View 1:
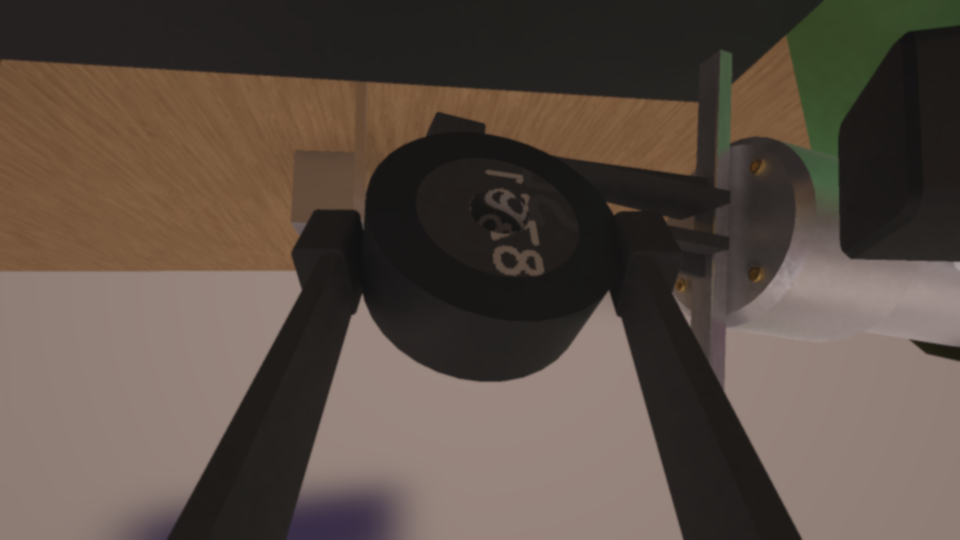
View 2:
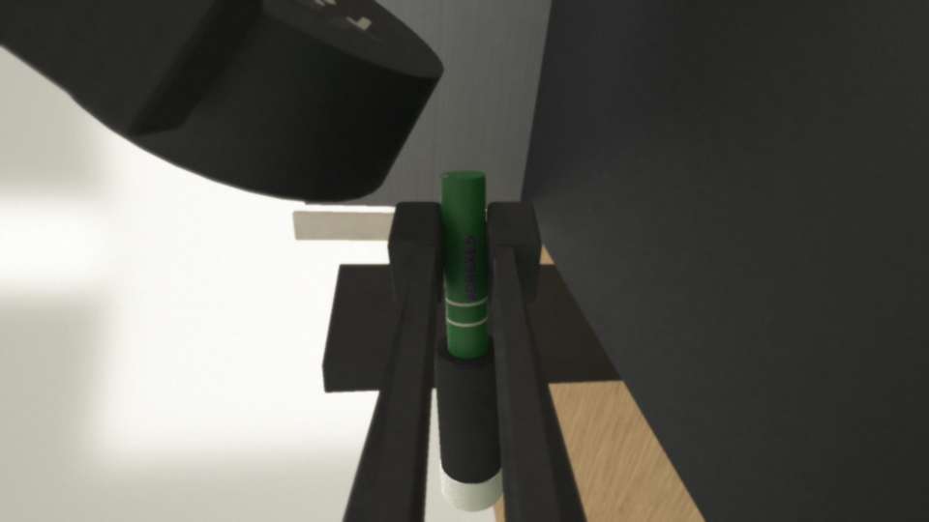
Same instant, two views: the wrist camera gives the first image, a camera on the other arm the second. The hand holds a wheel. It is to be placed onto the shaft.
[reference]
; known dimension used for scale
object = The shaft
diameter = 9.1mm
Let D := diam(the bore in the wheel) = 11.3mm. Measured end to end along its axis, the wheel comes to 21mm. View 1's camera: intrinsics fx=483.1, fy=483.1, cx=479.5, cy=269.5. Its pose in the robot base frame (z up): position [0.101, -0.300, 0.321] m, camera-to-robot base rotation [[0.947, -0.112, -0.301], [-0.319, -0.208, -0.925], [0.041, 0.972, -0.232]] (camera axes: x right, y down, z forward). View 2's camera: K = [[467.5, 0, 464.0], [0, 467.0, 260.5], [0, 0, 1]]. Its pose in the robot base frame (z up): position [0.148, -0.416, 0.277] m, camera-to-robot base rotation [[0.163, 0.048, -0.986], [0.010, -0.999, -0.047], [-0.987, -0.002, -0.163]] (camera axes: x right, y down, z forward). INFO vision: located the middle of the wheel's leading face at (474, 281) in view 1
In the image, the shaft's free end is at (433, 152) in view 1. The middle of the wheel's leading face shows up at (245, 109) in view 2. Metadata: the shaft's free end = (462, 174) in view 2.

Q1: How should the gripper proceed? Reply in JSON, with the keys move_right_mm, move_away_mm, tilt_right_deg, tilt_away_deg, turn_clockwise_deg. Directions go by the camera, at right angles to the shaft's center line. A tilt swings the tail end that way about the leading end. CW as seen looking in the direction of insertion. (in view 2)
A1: {"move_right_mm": 35.8, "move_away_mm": 7.5, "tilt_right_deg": -30, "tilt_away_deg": 19, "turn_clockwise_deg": 0}
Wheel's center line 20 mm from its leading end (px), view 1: (498, 215)
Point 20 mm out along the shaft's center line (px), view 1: (423, 116)
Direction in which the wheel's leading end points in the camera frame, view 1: [-0.22, 0.63, 0.74]
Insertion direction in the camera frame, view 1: [0.01, 0.14, 0.99]
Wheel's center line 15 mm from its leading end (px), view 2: (277, 17)
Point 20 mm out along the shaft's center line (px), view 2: (458, 64)
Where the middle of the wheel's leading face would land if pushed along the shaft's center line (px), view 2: (262, 197)
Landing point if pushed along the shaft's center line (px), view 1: (476, 288)
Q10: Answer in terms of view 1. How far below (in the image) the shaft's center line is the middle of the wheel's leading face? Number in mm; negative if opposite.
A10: 34.9
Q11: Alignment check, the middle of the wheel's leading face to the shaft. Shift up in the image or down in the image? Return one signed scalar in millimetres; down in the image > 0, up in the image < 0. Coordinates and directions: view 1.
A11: -34.9
